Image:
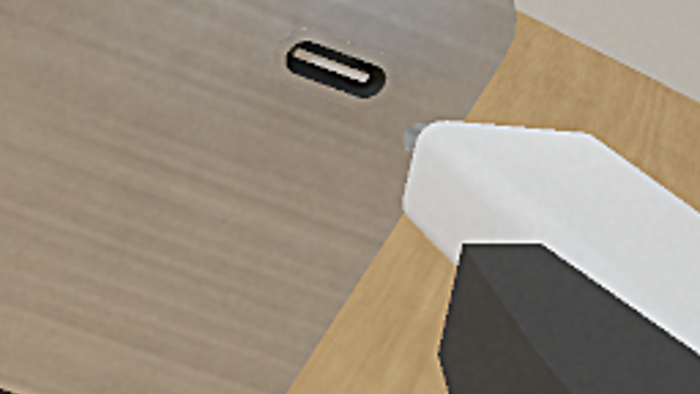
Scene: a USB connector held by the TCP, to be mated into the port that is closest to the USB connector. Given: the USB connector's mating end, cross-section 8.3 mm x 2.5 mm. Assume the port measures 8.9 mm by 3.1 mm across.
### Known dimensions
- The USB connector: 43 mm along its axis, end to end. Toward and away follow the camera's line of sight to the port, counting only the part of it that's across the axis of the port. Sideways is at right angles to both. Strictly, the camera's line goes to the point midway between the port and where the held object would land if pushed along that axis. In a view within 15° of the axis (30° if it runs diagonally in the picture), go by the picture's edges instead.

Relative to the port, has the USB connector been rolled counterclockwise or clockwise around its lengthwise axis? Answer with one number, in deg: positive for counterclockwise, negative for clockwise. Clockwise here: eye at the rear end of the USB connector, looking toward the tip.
17

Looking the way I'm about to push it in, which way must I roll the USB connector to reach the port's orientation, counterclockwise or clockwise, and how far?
Clockwise, 17°.

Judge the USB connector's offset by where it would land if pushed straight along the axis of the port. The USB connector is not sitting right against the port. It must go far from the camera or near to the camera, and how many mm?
Near to the camera, by 7.4 mm.

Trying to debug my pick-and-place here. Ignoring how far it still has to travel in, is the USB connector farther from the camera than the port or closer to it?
Farther

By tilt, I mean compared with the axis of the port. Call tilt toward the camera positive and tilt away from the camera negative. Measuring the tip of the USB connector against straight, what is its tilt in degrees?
-6°

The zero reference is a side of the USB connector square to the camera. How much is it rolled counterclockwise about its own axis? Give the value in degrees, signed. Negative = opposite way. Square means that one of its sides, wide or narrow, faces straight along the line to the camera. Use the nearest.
35
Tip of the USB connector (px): (455, 139)
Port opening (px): (335, 69)
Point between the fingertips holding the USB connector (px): (627, 286)
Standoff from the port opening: 6.1 mm
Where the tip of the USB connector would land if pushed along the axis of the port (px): (419, 103)
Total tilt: 7 degrees
